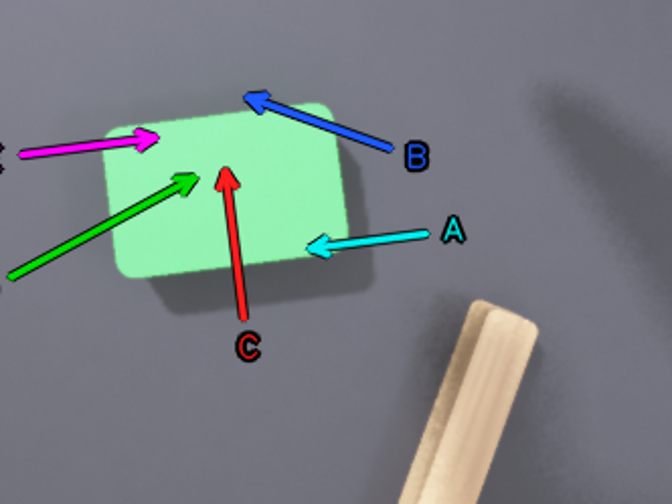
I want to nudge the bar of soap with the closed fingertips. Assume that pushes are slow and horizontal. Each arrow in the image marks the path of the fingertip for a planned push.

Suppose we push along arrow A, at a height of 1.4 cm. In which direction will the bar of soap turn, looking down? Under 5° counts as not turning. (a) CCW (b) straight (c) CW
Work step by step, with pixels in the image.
The push goes from [426, 233] to [310, 248].
In the image, it goes mostly left.
The center of mass is at [226, 189].
The push's line passes below the center of mass.
Pushing left, below the center of mass, turns it clockwise.
Answer: c
